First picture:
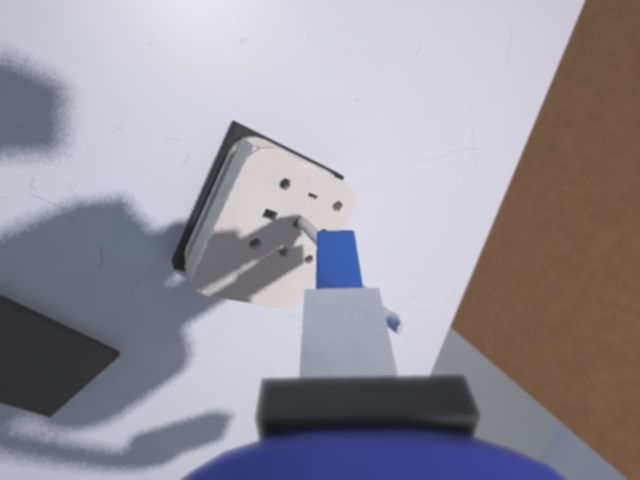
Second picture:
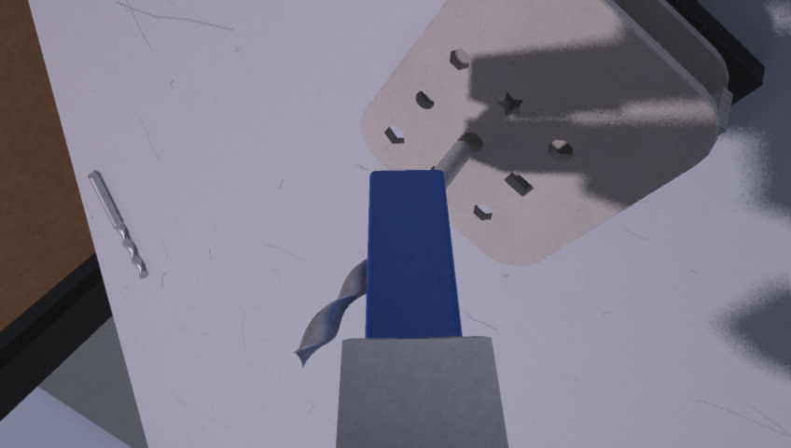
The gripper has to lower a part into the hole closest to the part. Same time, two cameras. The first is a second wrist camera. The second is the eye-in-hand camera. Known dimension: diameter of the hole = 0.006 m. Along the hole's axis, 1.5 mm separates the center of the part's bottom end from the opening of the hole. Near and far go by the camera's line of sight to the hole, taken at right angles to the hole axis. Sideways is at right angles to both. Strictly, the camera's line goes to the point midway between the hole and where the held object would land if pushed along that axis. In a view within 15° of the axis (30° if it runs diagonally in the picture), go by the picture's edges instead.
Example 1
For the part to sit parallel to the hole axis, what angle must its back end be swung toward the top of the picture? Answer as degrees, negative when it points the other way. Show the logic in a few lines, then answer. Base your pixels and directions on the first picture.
Leading end at (302, 221)
50 mm back along its center line: (355, 279)
If it were straight, that would be at (355, 273)
The difference has a component of 4.6 px toward the bottom of the picture
At about 2.51 px/mm, that's 4.6 / 2.51 = 1.8 mm
Its back end leans asin(1.8 / 50) = 2° that way, so its leading end points toward the top of the picture
Answer: 2

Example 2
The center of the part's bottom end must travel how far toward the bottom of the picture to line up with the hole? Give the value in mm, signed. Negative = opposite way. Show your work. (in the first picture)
Leading end at (302, 221), hole at (297, 224)
Gap along the axis ≈ 1.5 mm
Pushed straight in, it lands at (301, 220)
Its miss has a component of 5.0 px toward the top of the picture
Scale that way ≈ 1.98 px/mm
Offset = 5.0 / 1.98 = 2.5 mm
Answer: 2.5

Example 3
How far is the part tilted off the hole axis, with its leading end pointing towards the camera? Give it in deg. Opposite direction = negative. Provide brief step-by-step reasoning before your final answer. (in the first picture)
Leading end at (302, 221)
50 mm back along its center line: (355, 279)
If it were straight, that would be at (355, 273)
The difference has a component of 4.5 px further from the camera
At about 1.7 px/mm, that's 4.5 / 1.7 = 2.6 mm
Its back end leans asin(2.6 / 50) = 3° that way, so its leading end points nearer to the camera
Answer: 3
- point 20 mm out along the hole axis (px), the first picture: (315, 242)
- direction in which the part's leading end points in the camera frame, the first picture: [-0.46, -0.50, 0.73]
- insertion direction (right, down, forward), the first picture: [-0.46, -0.45, 0.77]
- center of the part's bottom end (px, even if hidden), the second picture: (463, 149)
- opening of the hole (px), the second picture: (472, 142)
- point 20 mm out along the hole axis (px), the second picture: (442, 185)
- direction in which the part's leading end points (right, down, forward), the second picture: [0.45, -0.56, 0.69]
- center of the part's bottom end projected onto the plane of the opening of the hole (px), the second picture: (465, 146)

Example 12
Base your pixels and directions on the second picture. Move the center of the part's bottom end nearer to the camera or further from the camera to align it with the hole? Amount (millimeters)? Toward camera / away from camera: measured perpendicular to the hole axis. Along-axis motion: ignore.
nearer, 2.4 mm

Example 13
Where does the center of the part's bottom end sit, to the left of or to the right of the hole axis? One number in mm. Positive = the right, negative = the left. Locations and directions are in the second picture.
-0.9

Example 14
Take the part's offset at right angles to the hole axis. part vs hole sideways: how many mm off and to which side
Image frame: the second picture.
0.9 mm, left
